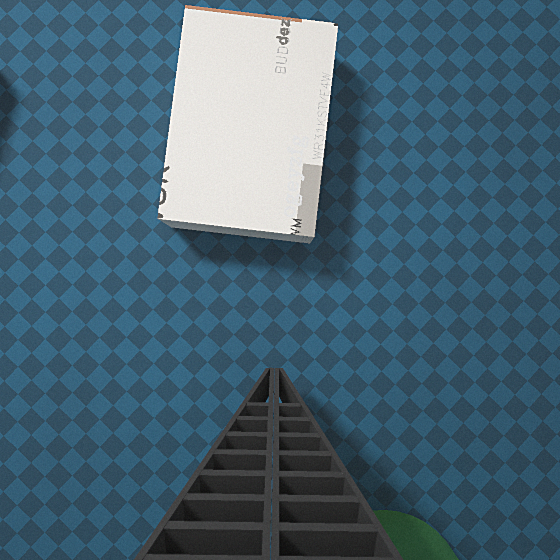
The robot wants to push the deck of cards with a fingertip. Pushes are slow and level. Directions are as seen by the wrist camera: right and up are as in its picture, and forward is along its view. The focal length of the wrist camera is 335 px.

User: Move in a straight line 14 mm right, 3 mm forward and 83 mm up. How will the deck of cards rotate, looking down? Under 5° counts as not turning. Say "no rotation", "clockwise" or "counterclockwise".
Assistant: counterclockwise

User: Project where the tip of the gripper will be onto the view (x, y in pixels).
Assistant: [309, 173]

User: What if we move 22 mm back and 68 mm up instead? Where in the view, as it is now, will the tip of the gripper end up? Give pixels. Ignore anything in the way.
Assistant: [273, 195]
